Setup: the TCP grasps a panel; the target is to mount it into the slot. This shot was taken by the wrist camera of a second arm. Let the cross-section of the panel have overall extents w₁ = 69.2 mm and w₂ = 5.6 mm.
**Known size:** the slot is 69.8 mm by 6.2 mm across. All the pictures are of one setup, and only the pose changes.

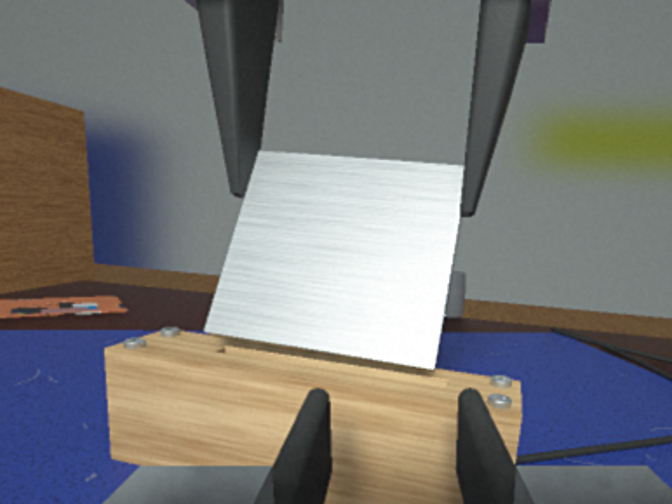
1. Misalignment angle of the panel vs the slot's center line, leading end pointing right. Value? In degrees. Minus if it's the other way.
-11
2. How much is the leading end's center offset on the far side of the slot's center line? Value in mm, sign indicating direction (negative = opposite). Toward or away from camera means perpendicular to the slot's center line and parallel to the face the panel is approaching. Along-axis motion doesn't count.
+1
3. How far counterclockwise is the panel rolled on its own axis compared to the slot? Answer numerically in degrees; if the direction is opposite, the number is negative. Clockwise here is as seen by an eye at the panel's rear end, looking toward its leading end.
+1
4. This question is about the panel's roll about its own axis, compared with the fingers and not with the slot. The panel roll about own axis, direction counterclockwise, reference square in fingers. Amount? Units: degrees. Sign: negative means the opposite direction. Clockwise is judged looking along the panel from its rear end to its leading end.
+1
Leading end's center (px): (315, 351)
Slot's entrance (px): (327, 365)

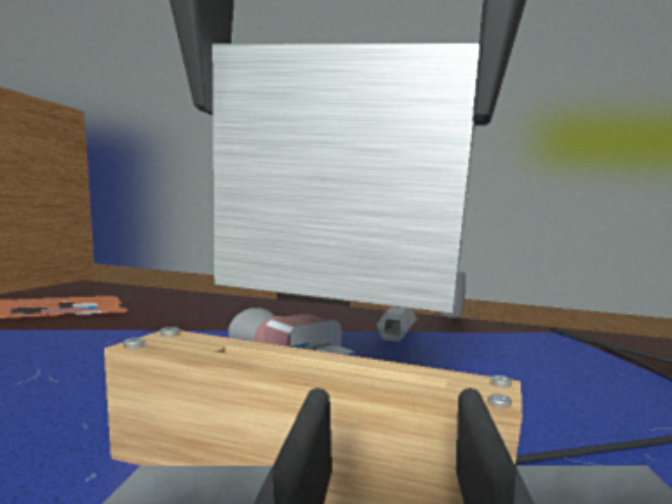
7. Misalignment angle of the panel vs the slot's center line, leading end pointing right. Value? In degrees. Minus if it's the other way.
0
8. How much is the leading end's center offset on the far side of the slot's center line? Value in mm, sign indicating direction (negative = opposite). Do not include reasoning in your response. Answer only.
0
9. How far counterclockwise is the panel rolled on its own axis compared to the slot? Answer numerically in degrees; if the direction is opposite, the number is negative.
0
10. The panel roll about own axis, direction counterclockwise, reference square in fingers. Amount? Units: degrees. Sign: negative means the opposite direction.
0
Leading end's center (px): (330, 296)
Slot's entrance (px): (327, 365)

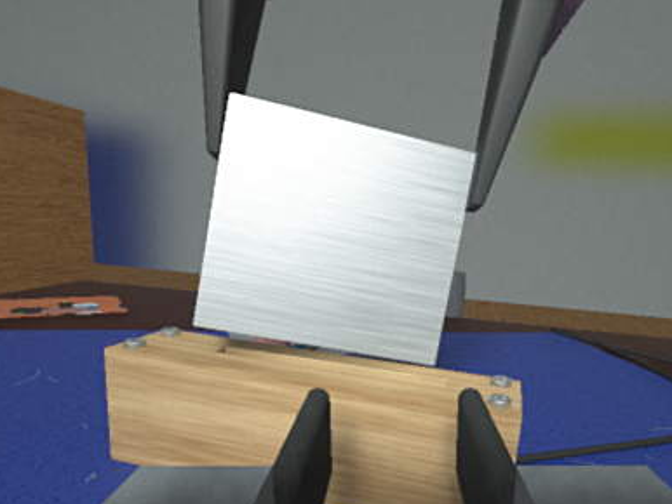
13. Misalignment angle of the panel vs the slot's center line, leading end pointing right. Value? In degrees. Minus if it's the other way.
-8
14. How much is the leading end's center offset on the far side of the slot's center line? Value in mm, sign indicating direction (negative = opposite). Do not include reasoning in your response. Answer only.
+3
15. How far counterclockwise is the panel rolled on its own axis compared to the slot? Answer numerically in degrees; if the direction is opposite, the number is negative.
+21
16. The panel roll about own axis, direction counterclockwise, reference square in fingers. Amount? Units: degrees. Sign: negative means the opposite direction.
+7
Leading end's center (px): (318, 345)
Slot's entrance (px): (327, 365)

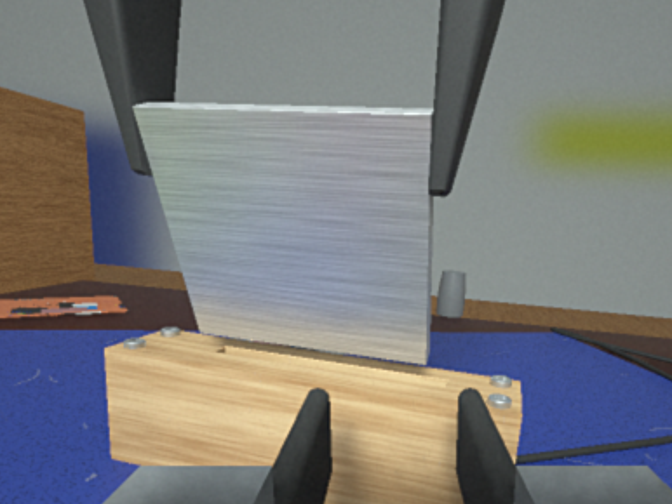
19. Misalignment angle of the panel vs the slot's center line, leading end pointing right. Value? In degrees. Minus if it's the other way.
+8
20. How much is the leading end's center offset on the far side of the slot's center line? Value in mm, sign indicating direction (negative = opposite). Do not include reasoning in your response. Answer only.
+3
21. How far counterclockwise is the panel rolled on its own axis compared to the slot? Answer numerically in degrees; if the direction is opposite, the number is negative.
0
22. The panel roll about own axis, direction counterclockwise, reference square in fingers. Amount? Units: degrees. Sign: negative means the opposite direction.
0
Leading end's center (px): (310, 342)
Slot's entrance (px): (327, 365)

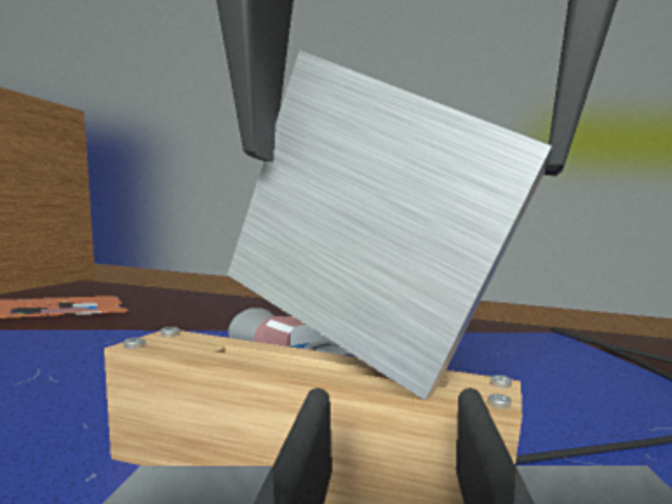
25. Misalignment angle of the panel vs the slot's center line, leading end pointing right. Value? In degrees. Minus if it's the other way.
-18
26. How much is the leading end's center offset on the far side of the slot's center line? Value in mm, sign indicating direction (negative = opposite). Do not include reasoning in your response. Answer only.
-5
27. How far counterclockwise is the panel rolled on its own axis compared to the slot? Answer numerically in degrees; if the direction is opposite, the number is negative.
-13
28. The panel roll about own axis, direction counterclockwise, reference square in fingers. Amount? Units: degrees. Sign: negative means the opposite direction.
-10
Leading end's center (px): (322, 330)
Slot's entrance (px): (327, 365)

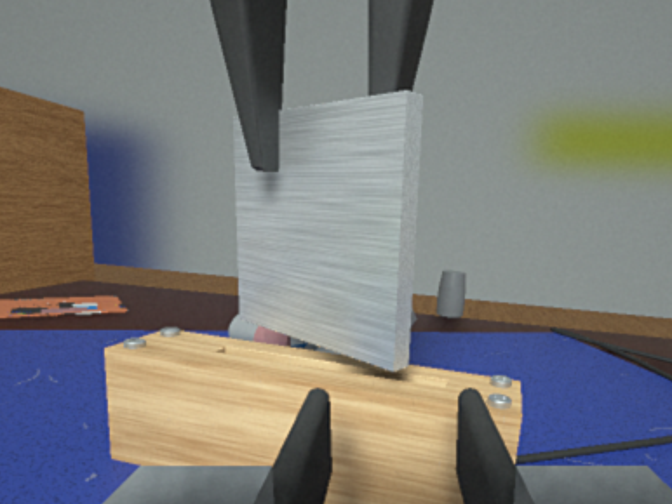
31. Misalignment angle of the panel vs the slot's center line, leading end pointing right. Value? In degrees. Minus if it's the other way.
+2
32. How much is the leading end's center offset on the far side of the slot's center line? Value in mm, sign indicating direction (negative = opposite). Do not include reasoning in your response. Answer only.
+5
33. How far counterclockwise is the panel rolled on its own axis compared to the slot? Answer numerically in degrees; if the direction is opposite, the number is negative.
-28
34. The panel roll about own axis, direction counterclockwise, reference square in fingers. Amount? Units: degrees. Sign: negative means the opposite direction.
-28
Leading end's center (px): (312, 339)
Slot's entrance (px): (327, 365)

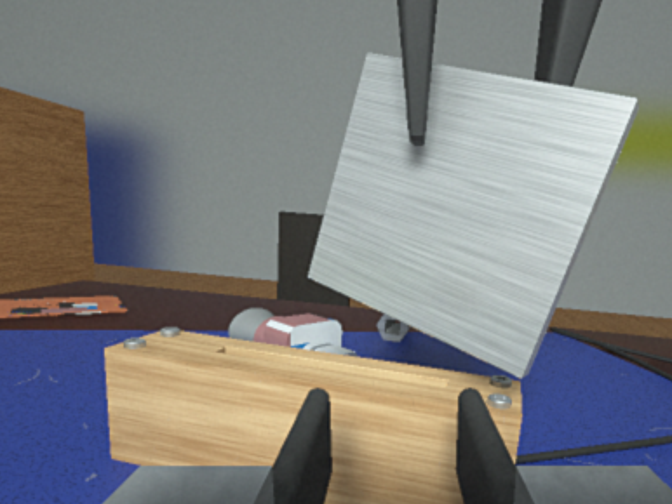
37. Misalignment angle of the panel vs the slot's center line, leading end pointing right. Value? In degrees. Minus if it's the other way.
-13
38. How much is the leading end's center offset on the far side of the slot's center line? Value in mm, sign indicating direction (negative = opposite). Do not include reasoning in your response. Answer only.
-6
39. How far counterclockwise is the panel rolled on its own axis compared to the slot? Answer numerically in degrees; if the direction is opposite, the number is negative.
-18
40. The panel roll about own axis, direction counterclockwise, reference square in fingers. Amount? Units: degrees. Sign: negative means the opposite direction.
-31
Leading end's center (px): (406, 321)
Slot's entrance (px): (327, 365)
